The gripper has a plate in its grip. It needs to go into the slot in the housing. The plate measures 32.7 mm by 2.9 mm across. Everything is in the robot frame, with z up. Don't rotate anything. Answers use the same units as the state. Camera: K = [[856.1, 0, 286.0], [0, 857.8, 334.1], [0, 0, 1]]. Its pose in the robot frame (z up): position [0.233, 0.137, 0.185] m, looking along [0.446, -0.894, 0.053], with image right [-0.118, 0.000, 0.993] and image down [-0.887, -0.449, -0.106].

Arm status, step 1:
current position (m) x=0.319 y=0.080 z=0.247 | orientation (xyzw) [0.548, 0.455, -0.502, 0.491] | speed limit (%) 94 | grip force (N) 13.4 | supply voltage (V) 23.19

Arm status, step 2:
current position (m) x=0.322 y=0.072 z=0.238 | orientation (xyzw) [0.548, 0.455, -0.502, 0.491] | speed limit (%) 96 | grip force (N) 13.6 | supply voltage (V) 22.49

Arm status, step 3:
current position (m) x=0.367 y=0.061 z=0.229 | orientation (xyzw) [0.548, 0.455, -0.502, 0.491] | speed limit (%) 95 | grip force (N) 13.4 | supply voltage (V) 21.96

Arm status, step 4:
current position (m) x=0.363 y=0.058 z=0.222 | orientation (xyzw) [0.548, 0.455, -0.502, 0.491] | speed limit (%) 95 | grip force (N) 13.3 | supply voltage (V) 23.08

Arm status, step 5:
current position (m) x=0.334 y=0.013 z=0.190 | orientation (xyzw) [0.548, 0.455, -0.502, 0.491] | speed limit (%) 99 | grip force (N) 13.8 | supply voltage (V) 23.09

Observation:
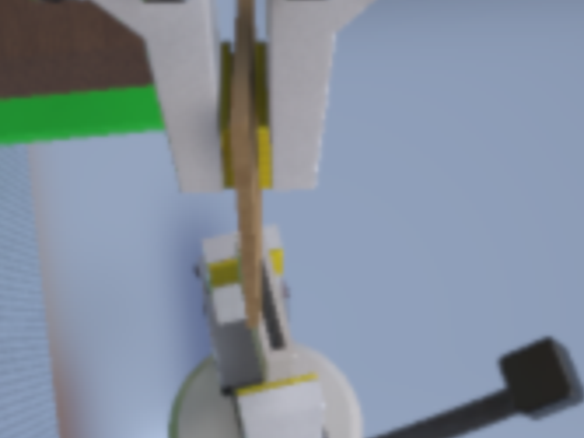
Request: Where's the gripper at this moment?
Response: x=0.334 y=0.013 z=0.190

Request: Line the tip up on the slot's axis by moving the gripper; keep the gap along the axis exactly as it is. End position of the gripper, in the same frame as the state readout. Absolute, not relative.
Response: x=0.338 y=0.013 z=0.192

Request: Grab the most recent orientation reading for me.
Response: [0.548, 0.455, -0.502, 0.491]

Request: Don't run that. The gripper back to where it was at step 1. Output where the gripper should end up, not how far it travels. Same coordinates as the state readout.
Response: x=0.319 y=0.080 z=0.247
